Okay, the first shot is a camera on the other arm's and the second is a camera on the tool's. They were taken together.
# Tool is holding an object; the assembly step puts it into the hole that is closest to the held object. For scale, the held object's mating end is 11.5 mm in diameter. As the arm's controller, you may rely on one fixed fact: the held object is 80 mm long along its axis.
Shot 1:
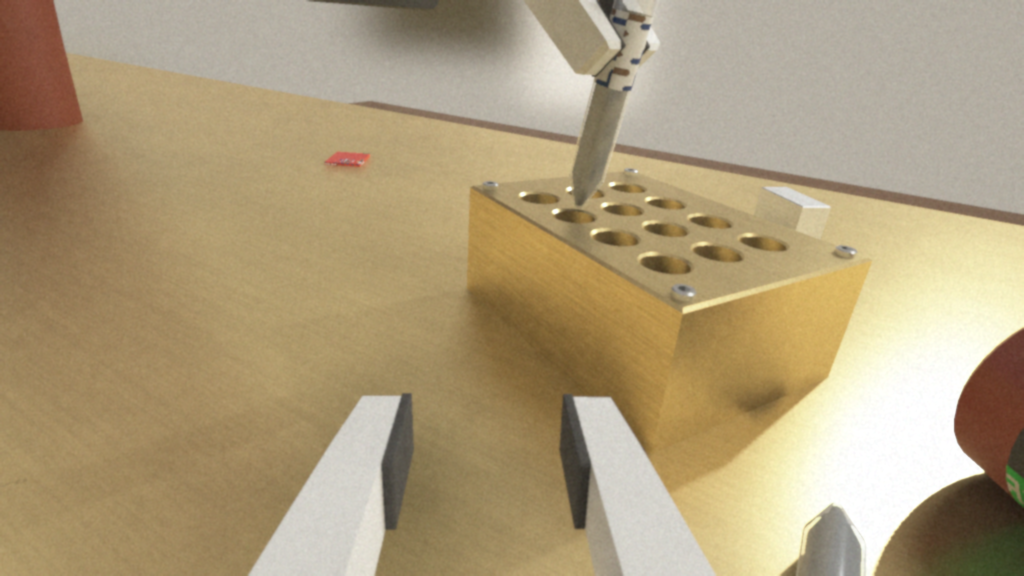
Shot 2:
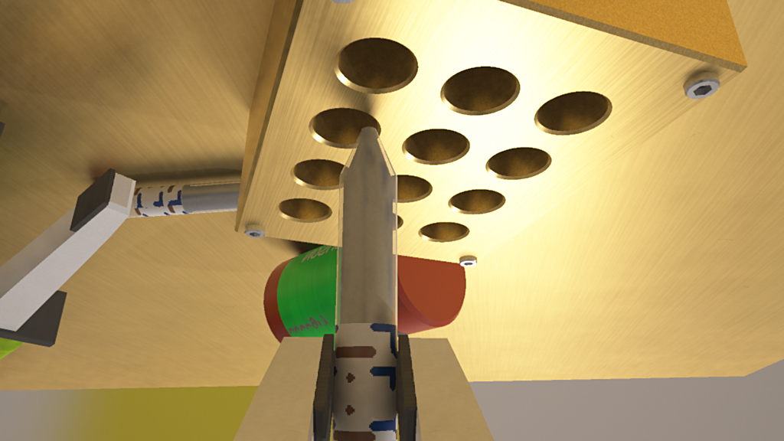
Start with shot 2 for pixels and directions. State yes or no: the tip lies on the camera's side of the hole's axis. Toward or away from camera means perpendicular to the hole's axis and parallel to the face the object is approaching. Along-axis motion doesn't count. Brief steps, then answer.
Shot 2: tip at [369, 129], hole at [345, 129]
Shot 1: tip at [578, 206], hole at [574, 215]
Let g be the gap along the axis, d the offset away from shot 2's camera, and s the offset to the right in shot 2
s ≈ 4.9 mm
In shot 2 it looks -0.2 mm out along the axis: 0.83 g + 0.56 d - 0.01 s = -0.2
In shot 1 it looks 3.1 mm out along the axis: 0.95 g - 0.18 d + 0.25 s = 3.1
Solving: g = 1.5 mm, d = -2.5 mm
=> yes
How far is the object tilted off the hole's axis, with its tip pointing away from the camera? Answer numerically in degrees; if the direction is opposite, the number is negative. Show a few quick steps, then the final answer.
If it were straight, the object would be seen about 56° from end-on
It's seen about 66° from end-on
Its back end leans 66 - 56 = 10° away from the camera, so its tip points towards the camera
=> -10
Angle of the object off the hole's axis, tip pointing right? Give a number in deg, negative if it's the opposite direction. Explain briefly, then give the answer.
Tip at [369, 129]
50 mm back along its center line: [365, 383]
If it were straight, that would be at [362, 379]
The difference has a component of 4.0 px right
At about 5.72 px/mm, that's 4.0 / 5.72 = 0.7 mm
Its back end leans asin(0.7 / 50) = 1° that way, so its tip points left
=> -1
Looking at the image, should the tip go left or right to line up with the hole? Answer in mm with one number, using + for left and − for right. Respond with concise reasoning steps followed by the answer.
Tip at [369, 129], hole at [345, 129]
Gap along the axis ≈ 1.4 mm
Pushed straight in, it lands at [369, 123]
Its miss has a component of 23.9 px right
Scale that way ≈ 4.85 px/mm
Offset = 23.9 / 4.85 = 4.9 mm
=> 4.9
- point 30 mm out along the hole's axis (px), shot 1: [585, 120]
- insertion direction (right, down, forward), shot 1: [-0.07, 0.90, 0.44]
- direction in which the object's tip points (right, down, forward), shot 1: [-0.19, 0.83, 0.52]
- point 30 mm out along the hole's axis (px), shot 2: [338, 264]
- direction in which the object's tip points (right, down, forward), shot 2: [0.00, -0.97, 0.26]
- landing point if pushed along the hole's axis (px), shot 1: [577, 210]
